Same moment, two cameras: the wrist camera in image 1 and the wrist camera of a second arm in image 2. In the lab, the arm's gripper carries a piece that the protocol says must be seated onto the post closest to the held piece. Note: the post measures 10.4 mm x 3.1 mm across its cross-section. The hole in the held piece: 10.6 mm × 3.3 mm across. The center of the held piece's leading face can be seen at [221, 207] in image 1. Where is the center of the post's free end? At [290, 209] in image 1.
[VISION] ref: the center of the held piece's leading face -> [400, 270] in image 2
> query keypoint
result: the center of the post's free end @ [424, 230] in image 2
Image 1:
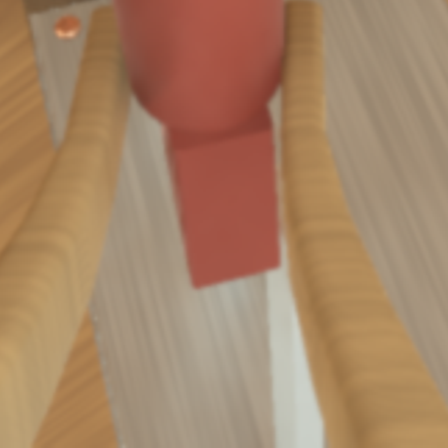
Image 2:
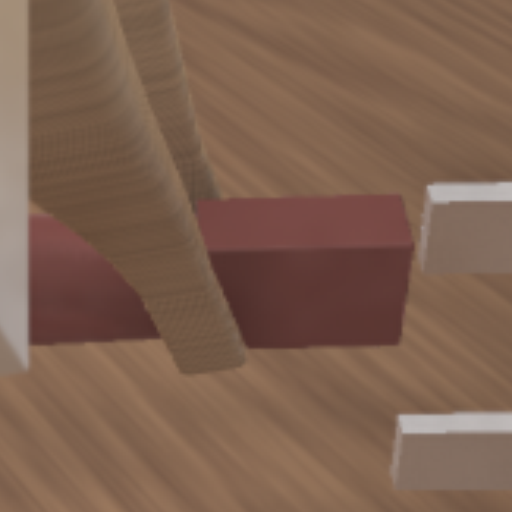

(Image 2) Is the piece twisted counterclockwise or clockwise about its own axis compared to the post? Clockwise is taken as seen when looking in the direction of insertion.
clockwise
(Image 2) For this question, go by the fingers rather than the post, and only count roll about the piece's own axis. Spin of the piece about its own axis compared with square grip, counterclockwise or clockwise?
counterclockwise
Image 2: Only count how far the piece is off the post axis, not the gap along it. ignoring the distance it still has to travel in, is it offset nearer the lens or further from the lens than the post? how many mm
nearer the lens, 5.1 mm
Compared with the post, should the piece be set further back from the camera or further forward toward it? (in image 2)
Further back
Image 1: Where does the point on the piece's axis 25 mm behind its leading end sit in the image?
[204, 40]
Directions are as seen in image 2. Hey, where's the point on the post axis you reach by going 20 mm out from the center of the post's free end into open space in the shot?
[243, 234]
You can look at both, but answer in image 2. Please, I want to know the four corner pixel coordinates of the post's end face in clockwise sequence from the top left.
[426, 184], [432, 202], [423, 274], [417, 256]
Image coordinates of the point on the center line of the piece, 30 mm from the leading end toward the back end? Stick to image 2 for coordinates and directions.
[122, 277]
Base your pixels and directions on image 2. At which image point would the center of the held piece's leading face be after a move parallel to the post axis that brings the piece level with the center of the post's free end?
[436, 269]
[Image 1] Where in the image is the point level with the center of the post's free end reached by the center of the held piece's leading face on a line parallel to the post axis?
[223, 229]
